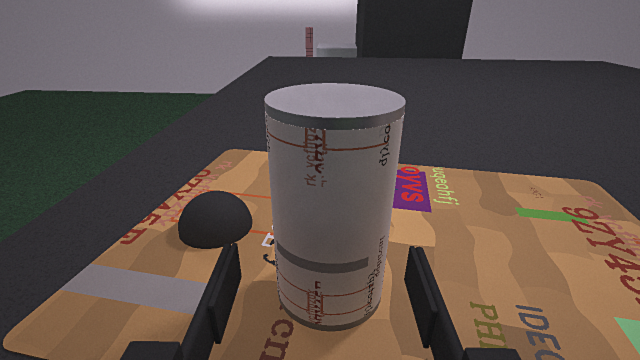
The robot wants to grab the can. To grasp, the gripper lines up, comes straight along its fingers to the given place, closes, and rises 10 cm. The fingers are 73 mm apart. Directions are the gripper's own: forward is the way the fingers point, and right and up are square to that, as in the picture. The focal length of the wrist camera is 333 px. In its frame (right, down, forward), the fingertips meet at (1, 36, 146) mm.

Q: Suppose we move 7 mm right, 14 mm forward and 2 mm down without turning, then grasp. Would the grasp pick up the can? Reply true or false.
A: false
